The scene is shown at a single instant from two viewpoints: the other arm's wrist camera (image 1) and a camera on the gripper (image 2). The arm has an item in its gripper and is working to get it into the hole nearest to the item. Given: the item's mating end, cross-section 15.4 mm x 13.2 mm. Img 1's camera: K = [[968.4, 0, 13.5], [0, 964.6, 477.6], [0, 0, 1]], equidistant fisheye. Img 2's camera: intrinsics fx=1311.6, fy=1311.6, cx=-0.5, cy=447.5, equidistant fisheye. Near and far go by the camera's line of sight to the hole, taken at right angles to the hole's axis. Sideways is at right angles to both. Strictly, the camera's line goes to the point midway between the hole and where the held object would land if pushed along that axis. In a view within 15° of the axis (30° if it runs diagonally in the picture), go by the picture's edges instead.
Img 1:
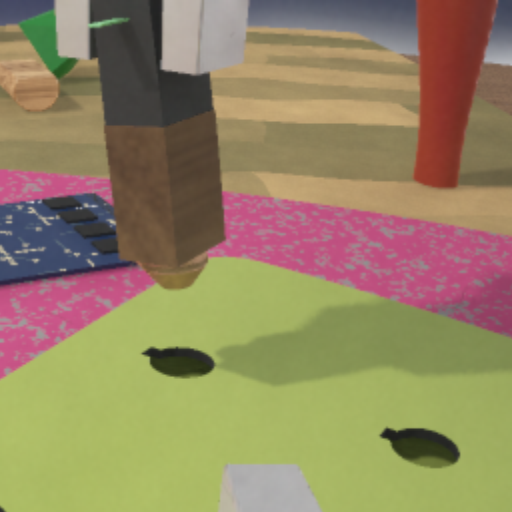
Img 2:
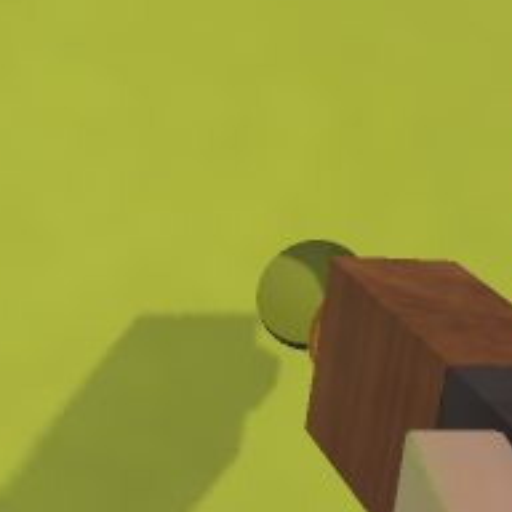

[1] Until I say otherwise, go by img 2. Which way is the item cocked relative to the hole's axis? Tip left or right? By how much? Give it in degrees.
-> Left, 7°
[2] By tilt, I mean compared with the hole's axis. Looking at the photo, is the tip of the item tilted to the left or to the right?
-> To the left.
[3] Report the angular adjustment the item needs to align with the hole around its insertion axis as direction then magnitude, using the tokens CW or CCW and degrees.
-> CCW 3
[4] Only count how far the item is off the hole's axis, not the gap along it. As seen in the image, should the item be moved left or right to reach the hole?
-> Left
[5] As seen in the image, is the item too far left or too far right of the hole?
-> Too far right
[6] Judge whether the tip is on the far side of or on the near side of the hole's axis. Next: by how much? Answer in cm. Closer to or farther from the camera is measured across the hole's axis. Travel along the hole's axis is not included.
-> Near side, 0.41 cm
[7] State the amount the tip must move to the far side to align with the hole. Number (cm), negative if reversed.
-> 0.41
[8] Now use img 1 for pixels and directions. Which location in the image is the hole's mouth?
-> (182, 362)
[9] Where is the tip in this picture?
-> (176, 284)
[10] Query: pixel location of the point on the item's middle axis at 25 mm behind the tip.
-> (165, 164)
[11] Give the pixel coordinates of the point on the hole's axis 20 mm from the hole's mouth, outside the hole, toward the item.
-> (187, 276)
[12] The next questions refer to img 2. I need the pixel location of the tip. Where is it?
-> (353, 319)
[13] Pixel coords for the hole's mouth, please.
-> (314, 296)
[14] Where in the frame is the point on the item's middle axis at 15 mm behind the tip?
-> (409, 374)
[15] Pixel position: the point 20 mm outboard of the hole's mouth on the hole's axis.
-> (351, 361)
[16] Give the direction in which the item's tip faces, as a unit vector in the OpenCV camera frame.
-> [-0.12, -0.43, 0.89]
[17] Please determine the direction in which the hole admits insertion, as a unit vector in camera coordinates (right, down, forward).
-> [0.02, -0.45, 0.89]
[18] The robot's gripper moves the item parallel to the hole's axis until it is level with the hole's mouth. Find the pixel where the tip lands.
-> (315, 258)
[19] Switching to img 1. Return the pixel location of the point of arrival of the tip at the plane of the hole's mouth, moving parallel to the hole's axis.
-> (171, 370)
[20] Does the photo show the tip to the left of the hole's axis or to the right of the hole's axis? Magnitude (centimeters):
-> Left, 0.21 cm
